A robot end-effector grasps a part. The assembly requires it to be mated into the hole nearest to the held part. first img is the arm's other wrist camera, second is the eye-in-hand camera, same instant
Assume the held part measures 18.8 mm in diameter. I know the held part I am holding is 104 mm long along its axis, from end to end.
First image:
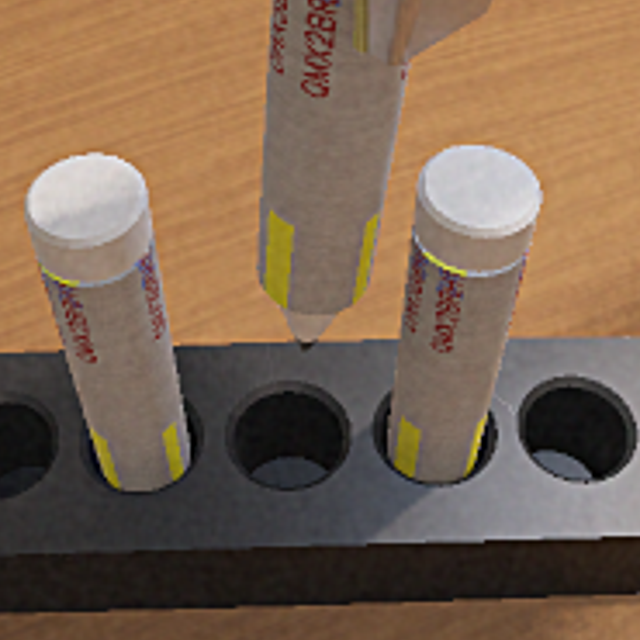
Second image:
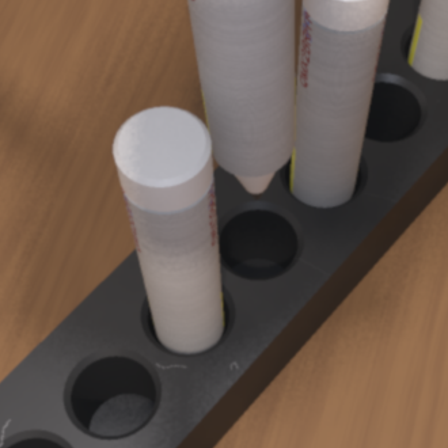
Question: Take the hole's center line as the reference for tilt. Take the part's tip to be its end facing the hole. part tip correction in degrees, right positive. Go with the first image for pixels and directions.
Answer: 3.6
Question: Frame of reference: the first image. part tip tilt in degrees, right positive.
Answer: -3.6
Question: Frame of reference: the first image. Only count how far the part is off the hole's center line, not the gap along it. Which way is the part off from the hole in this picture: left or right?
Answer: right
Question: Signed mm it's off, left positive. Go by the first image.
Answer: -3 mm
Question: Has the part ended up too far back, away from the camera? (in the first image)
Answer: Yes
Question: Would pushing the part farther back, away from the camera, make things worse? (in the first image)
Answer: Yes
